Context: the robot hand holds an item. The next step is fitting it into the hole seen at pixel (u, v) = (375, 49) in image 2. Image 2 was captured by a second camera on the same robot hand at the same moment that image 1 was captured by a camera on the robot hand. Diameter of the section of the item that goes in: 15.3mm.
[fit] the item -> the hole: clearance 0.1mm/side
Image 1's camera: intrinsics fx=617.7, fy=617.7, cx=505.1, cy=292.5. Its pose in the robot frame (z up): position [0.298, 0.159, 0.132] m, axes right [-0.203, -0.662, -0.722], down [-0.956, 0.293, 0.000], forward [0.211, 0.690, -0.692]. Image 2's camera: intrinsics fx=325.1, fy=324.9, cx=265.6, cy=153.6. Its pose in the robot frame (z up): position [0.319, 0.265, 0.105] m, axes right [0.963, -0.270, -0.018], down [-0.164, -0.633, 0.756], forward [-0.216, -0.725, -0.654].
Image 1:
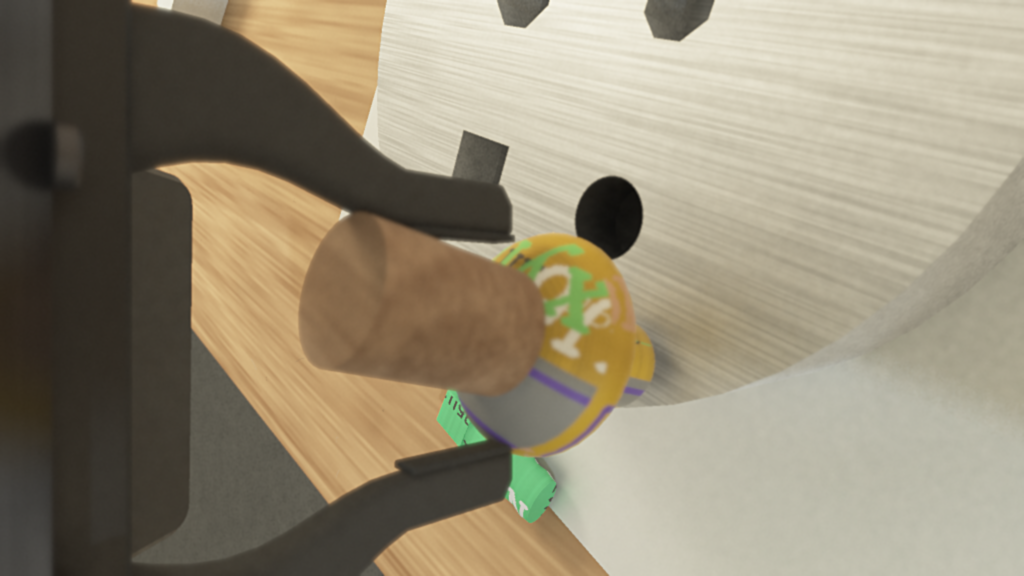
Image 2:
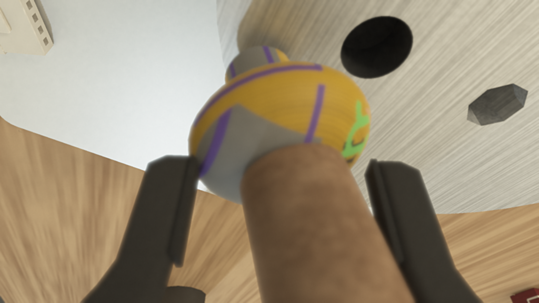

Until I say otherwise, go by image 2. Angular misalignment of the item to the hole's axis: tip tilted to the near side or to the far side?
near side
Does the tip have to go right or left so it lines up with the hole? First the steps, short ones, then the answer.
Tip at (258, 75), hole at (375, 49)
Gap along the axis ≈ 3.7 mm
Pushed straight in, it lands at (258, 65)
Its miss has a component of 118.4 px left
Scale that way ≈ 4.5 px/mm
Offset = 118.4 / 4.5 = 26.3 mm
Answer: right
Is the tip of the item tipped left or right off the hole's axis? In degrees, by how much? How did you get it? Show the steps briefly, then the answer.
Tip at (258, 75)
30 mm back along its center line: (293, 181)
If it were straight, that would be at (252, 184)
The difference has a component of 39.5 px right
At about 5.94 px/mm, that's 39.5 / 5.94 = 6.6 mm
Its back end leans asin(6.6 / 30) = 13° that way, so its tip points left
Answer: left, 13°
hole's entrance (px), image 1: (607, 218)
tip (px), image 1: (617, 363)
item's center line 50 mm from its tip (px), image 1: (374, 298)
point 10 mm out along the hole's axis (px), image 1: (571, 213)
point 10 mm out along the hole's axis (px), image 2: (386, 77)
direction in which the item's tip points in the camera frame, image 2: [-0.21, -0.75, 0.63]
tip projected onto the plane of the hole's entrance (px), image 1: (630, 362)
